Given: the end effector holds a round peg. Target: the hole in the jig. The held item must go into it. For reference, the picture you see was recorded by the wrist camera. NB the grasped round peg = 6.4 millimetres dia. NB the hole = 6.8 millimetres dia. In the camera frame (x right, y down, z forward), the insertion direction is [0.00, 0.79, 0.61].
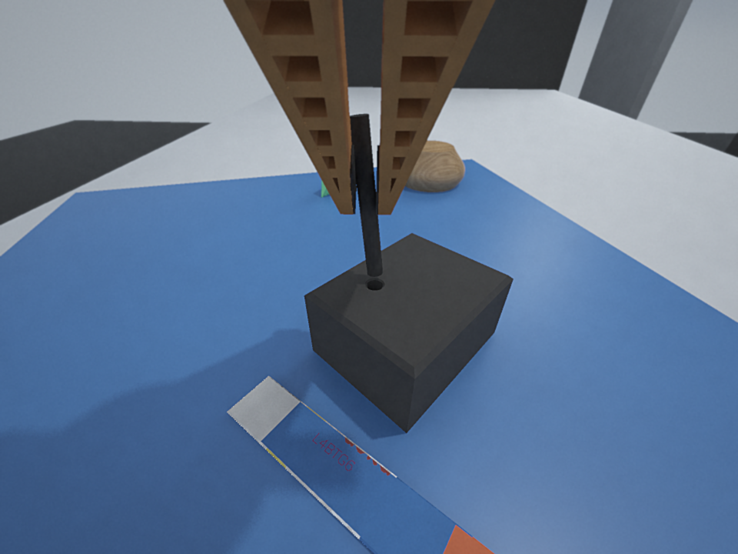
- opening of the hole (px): (374, 284)
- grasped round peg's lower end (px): (375, 272)
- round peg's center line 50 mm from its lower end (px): (361, 140)
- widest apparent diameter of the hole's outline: 17 px
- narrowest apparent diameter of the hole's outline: 10 px
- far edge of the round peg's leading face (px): (375, 268)
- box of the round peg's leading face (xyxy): [367, 268, 383, 276]
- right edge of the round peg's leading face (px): (383, 271)
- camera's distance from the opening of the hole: 12.9 cm
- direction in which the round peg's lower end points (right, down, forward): [0.10, 0.83, 0.54]
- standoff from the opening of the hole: 4 mm
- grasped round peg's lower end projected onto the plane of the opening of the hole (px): (374, 279)
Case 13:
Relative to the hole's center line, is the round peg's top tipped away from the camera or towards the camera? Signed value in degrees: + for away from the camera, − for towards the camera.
+4
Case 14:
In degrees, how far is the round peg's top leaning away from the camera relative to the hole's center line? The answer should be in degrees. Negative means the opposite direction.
+4
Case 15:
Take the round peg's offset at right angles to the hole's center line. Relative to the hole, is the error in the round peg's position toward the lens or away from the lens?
Away from the lens
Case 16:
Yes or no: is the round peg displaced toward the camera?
No
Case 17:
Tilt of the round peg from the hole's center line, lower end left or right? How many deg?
right, 6 degrees
